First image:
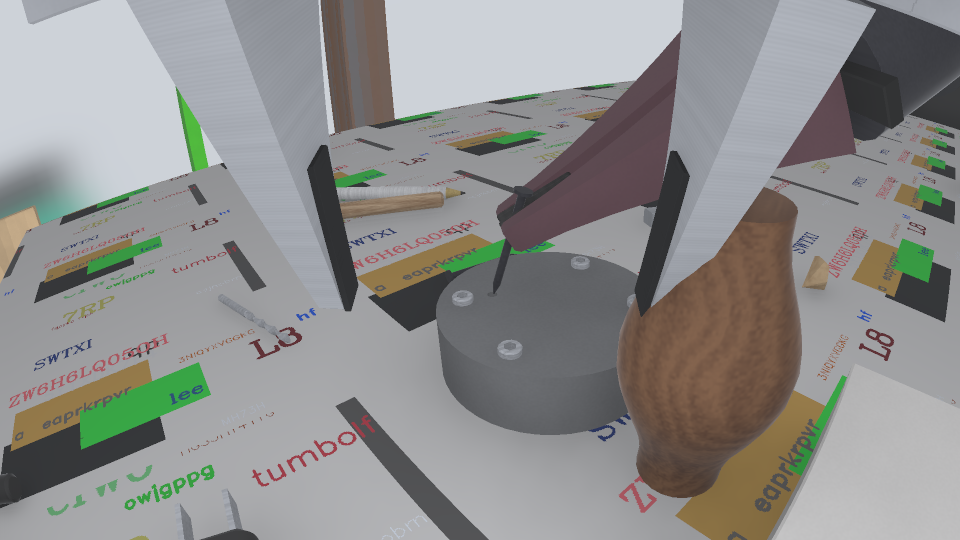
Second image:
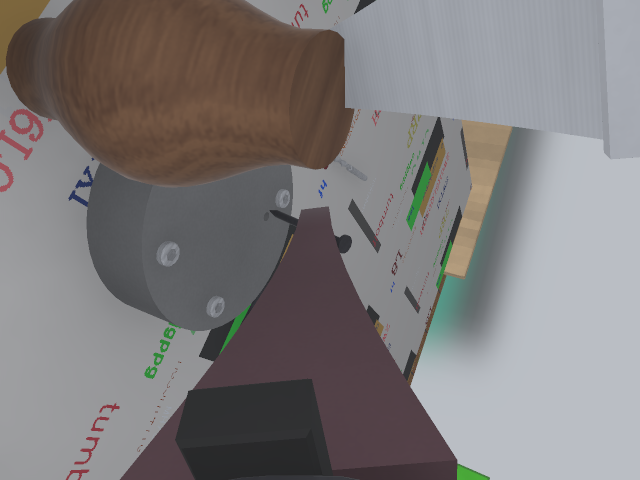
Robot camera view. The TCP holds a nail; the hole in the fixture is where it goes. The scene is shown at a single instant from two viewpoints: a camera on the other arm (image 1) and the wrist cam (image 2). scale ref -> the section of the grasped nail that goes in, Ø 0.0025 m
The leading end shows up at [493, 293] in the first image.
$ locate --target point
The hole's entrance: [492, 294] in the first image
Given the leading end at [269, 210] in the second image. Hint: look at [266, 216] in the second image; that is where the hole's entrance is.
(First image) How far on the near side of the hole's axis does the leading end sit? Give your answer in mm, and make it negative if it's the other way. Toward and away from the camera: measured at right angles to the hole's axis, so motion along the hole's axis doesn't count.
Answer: 3
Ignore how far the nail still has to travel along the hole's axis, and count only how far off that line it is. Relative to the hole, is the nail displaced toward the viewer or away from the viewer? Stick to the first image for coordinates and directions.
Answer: Toward the viewer
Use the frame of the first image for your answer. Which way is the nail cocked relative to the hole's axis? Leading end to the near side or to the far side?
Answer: far side
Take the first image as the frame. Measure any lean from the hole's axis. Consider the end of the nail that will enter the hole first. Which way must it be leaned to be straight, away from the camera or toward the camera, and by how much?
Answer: Toward the camera, 1.7°
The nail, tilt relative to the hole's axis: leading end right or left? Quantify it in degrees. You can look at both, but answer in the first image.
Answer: 15.9 degrees left
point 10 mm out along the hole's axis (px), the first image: [490, 265]
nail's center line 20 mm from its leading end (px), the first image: [510, 235]
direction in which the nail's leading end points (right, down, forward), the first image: [-0.23, 0.85, 0.47]
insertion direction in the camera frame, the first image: [0.04, 0.89, 0.46]
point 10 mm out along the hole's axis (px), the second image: [291, 223]
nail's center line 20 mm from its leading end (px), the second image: [311, 229]
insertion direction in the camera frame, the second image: [-0.86, -0.22, 0.45]
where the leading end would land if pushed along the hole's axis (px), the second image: [264, 209]
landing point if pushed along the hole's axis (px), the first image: [494, 299]
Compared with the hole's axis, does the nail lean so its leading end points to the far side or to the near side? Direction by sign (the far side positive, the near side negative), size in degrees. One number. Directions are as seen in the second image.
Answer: 14.3
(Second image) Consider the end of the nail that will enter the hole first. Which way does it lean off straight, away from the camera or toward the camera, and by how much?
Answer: Away from the camera, 14.3°
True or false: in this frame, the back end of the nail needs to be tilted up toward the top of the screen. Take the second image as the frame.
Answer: True
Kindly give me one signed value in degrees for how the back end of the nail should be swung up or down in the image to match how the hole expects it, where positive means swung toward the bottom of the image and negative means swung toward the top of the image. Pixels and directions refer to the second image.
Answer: -7.2°
